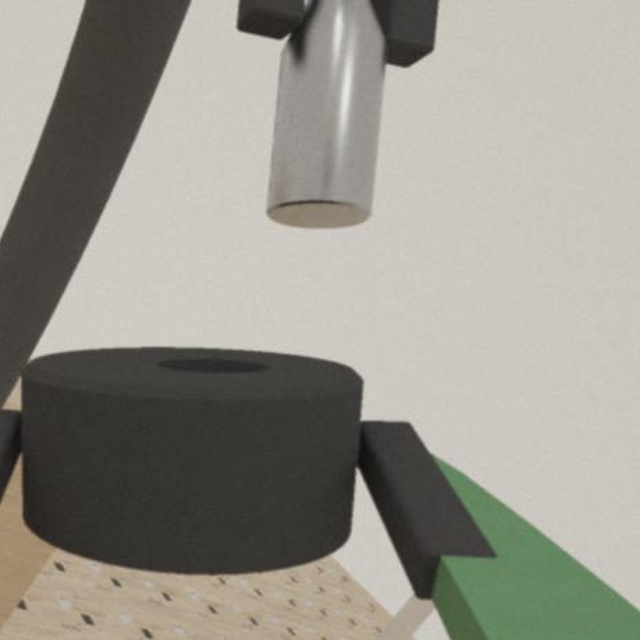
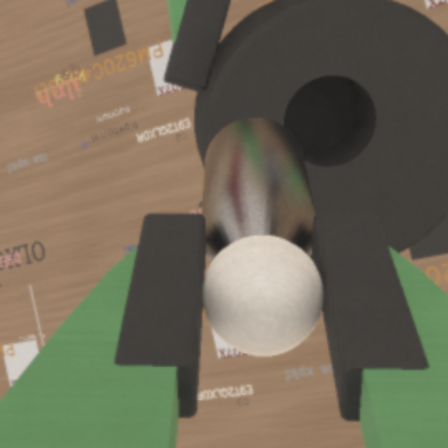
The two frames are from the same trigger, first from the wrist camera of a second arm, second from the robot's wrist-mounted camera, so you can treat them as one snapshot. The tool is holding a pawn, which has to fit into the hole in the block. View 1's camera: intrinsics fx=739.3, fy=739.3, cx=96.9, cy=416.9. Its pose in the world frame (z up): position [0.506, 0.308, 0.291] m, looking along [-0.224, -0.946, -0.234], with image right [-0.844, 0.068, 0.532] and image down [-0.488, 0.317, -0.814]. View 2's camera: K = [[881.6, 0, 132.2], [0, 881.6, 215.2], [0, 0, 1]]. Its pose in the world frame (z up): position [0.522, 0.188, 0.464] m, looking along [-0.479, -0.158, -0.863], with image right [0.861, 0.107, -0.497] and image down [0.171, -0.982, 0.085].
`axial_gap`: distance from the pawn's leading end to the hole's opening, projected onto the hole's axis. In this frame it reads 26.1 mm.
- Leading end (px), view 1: [317, 217]
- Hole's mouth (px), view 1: [212, 365]
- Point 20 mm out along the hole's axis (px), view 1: [216, 249]
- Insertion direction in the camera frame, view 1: [-0.01, 0.98, 0.20]
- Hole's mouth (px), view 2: [329, 121]
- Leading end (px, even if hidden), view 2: [254, 163]
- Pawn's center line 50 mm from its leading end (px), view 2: [262, 301]
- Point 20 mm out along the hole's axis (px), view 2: [352, 140]
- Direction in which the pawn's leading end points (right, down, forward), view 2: [0.10, -0.43, 0.90]
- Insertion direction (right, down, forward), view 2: [-0.01, -0.28, 0.96]
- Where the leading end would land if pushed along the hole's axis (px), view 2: [237, 136]
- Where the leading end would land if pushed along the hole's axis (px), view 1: [307, 362]

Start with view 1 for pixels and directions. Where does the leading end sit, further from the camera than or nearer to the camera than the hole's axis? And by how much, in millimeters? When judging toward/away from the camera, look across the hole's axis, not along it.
Further, 10.5 mm

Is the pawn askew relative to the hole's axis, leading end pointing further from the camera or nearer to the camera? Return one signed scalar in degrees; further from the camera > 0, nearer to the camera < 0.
-10.7

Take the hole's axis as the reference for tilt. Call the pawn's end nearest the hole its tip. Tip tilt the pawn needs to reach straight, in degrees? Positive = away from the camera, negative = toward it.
+10.7°

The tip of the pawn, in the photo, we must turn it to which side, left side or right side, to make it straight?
right

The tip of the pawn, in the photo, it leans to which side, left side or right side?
left

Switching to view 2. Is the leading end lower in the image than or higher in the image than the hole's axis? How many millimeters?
Lower, 3.1 mm
